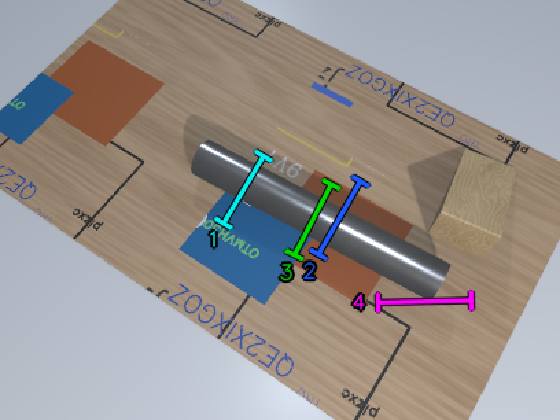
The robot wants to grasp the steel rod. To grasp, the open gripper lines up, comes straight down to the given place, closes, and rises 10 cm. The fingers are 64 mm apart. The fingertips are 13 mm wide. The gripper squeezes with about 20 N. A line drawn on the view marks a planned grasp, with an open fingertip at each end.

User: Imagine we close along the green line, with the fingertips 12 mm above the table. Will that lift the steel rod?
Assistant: Yes.
